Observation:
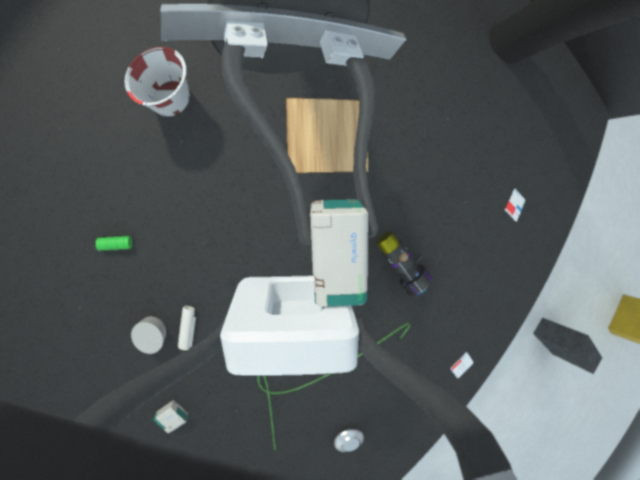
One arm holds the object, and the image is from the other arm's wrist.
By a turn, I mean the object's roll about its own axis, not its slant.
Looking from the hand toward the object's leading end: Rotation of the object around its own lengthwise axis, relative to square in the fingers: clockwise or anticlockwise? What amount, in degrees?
24° clockwise
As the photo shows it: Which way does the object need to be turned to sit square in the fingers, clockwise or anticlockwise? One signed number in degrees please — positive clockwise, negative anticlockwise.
-24
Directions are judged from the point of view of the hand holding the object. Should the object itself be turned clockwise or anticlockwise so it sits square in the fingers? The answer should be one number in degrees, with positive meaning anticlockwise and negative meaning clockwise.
24
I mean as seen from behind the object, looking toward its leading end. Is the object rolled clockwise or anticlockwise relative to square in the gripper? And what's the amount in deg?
24° clockwise
